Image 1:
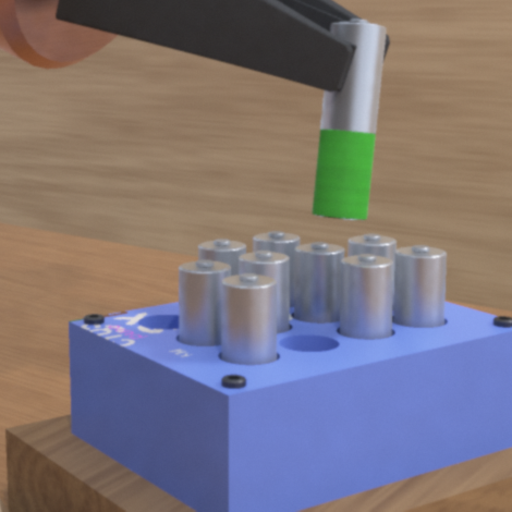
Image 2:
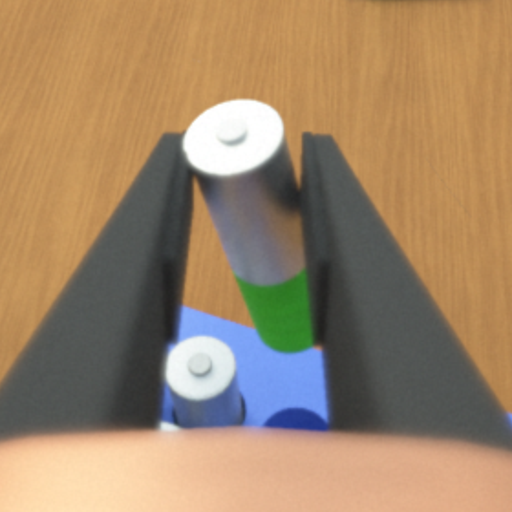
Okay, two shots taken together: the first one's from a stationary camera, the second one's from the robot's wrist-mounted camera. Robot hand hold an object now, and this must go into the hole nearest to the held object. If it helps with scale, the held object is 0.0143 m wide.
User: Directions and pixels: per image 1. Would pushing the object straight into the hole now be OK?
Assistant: No. Swing the object's top 5° left and 8° closer to the camera, pivoting on its tip. Shift the object 7.5 mm left and 4.0 mm farther from the camera. Then push it straight in.
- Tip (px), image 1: (339,217)
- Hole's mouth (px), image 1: (309,343)
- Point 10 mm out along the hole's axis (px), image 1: (309,307)
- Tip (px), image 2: (293,320)
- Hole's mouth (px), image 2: (296,442)
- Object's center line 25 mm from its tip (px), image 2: (267,240)
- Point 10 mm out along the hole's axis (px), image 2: (295,422)
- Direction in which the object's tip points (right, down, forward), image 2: [0.21, 0.62, 0.76]
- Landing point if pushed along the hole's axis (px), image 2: (295,405)
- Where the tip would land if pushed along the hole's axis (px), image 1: (337,348)
